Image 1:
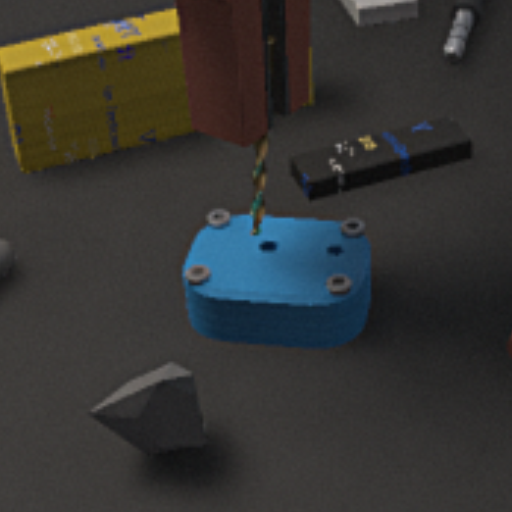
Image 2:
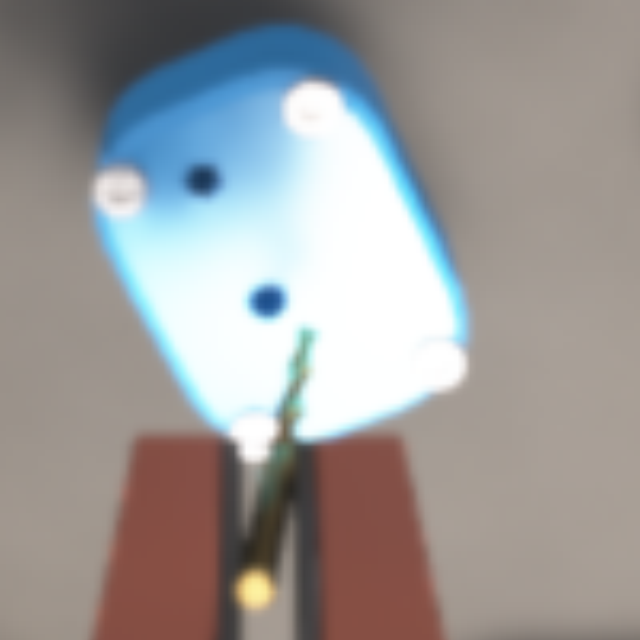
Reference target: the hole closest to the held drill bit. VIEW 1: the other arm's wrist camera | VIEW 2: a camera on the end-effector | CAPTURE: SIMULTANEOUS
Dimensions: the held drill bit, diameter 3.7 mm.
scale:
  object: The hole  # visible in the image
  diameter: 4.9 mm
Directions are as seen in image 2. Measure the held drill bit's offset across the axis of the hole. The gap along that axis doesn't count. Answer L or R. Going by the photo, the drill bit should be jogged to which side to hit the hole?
L
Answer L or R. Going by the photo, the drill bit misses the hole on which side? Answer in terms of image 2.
R
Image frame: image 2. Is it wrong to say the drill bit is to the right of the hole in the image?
No
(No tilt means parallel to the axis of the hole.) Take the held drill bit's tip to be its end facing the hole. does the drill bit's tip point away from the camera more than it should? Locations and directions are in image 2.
yes
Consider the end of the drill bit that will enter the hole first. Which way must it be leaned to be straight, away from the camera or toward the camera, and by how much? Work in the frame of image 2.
Toward the camera, 3°
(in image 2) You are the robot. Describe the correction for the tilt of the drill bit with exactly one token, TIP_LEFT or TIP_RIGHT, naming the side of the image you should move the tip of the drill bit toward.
TIP_LEFT
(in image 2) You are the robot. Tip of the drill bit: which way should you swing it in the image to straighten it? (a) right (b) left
b
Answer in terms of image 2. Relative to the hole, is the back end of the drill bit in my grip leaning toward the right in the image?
No
